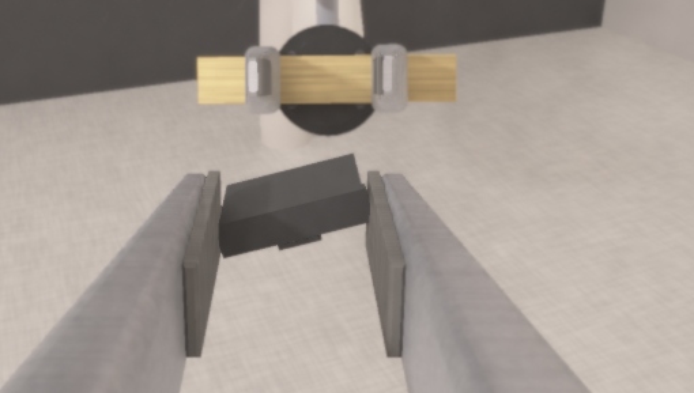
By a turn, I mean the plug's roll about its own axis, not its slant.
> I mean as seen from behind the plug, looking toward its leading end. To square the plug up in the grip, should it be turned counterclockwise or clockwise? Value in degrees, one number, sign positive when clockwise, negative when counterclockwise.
15
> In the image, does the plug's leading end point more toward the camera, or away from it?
Away
